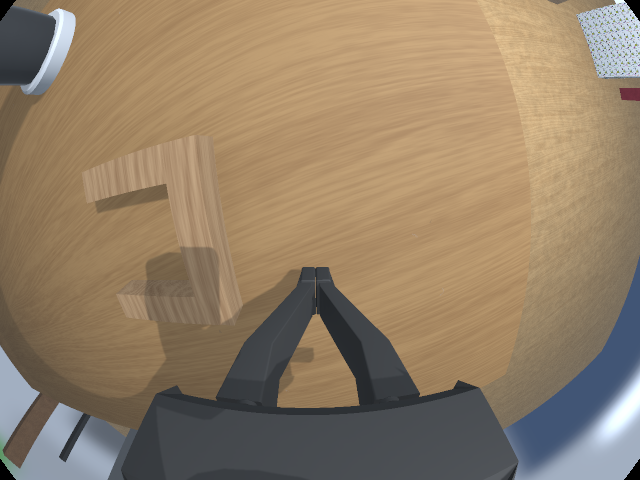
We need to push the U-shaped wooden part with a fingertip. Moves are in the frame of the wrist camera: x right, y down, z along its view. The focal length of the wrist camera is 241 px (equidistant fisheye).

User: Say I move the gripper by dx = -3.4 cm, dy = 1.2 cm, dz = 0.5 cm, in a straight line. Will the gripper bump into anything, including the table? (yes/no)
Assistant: no

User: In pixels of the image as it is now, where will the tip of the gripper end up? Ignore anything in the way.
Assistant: (261, 299)

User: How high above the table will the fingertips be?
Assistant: 1.5 cm

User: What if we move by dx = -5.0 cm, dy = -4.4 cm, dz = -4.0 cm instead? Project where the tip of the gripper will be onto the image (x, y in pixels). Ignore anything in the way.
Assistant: (202, 198)

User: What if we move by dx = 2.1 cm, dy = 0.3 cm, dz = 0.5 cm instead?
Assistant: (350, 287)
